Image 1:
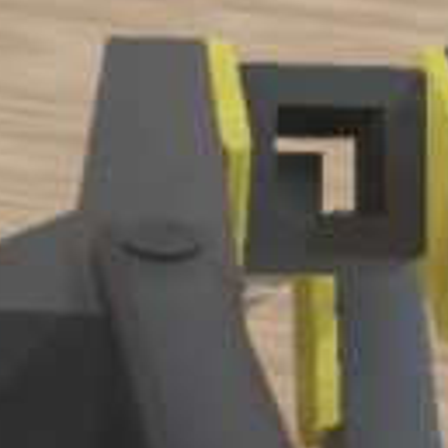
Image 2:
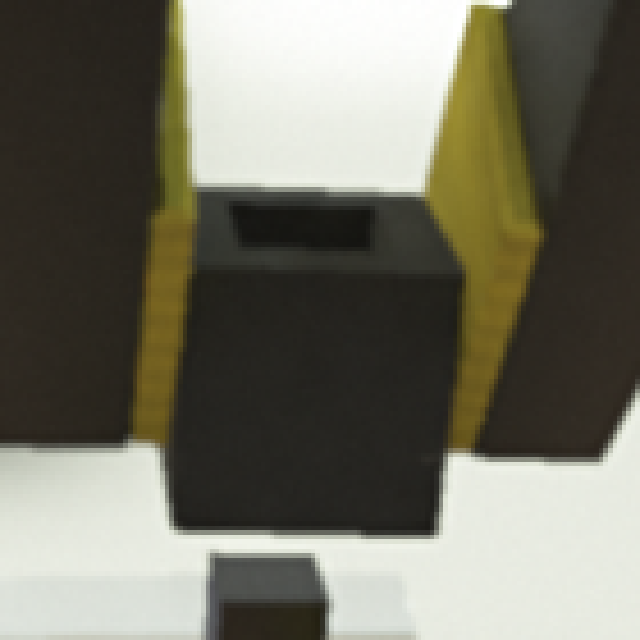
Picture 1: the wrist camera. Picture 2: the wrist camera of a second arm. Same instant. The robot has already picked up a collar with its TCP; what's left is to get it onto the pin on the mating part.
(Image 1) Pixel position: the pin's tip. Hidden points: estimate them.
(286, 187)
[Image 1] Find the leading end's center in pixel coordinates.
(305, 187)
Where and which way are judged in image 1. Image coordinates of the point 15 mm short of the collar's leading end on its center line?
(330, 161)
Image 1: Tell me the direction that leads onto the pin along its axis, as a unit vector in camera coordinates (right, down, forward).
[-0.01, 0.20, 0.98]
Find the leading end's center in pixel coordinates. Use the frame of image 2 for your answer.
(291, 482)
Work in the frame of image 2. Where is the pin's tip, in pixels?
(268, 576)
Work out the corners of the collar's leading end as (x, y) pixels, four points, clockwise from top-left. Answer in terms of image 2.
(154, 429), (400, 435), (441, 542), (169, 536)
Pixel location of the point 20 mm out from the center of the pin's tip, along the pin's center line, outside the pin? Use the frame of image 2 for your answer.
(290, 261)
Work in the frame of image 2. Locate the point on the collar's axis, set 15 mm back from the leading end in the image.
(308, 240)
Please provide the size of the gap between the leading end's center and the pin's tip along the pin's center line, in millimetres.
7 mm
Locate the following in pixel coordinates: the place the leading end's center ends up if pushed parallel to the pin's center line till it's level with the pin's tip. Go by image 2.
(284, 583)
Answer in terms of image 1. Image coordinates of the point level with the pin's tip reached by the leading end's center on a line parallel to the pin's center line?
(295, 197)
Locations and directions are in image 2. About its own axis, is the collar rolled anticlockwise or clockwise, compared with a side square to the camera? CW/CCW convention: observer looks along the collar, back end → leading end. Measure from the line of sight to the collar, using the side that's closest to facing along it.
anticlockwise
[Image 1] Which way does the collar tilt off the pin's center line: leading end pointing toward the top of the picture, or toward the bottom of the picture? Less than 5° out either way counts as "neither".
neither
